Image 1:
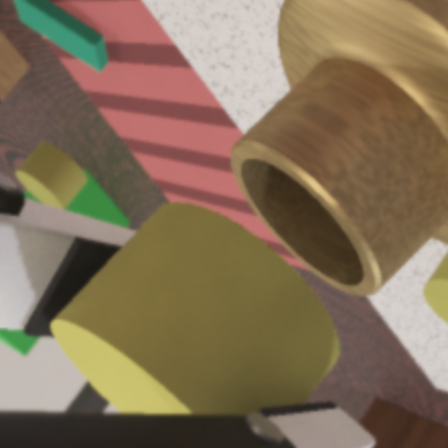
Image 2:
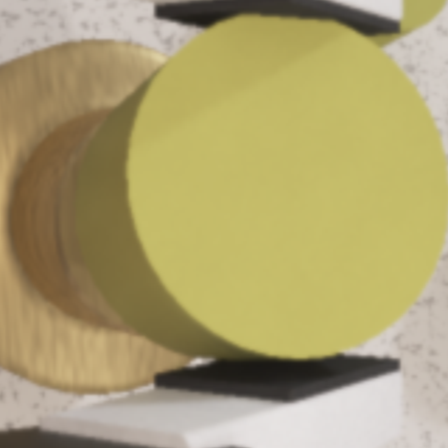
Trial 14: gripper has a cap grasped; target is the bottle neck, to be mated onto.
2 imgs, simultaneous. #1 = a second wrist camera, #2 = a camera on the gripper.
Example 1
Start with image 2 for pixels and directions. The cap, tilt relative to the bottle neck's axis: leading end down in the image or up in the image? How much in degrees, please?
8° down

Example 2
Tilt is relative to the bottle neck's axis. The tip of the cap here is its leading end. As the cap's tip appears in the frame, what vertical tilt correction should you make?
Tip tilted up

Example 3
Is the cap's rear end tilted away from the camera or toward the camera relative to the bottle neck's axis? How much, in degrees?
8° toward

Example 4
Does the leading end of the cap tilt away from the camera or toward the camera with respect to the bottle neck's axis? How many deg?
8° away
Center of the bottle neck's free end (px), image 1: [300, 224]
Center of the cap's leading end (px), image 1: [243, 289]
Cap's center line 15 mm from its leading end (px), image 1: [182, 360]
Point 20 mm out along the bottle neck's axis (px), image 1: [210, 312]
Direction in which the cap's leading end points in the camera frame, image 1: [0.63, -0.73, 0.27]
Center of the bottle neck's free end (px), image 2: [172, 219]
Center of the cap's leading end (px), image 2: [221, 212]
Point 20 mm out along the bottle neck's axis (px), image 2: [244, 222]
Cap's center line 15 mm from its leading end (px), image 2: [266, 193]
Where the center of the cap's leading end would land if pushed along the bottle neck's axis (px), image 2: [173, 210]
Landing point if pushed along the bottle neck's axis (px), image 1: [305, 228]
